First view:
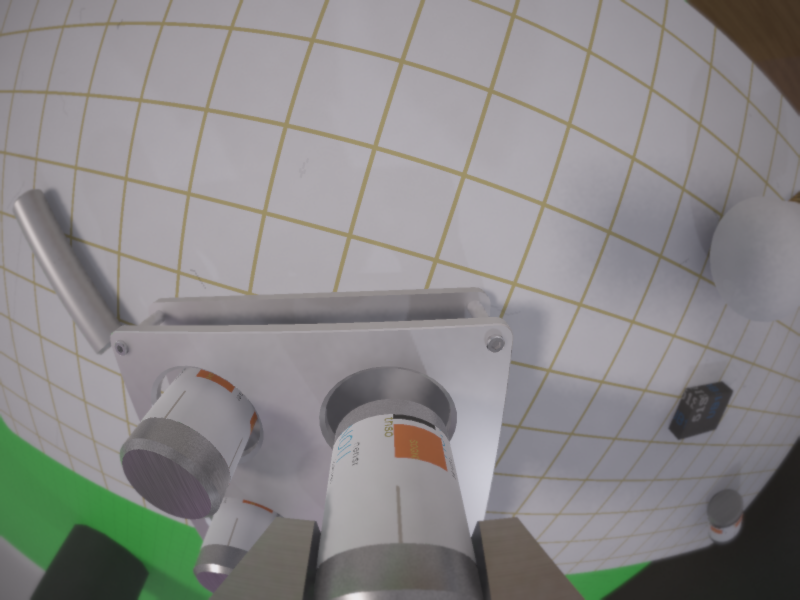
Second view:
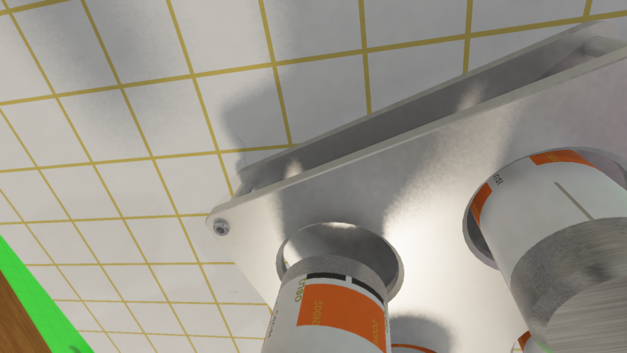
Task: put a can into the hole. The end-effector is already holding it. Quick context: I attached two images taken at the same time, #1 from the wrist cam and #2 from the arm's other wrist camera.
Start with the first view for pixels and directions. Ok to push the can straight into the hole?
Yes. It's lined up and straight, so guide it straight in.
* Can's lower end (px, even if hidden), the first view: [391, 439]
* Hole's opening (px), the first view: [388, 424]
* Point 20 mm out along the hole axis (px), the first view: [388, 472]
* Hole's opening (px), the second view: [338, 272]
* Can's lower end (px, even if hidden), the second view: [333, 289]
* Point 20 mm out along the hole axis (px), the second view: [332, 328]
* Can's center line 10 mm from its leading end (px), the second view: [330, 317]
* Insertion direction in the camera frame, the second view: [0.15, -0.49, 0.86]
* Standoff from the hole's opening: 7.2 mm
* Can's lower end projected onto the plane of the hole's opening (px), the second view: [335, 271]
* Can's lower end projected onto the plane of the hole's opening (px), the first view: [391, 423]
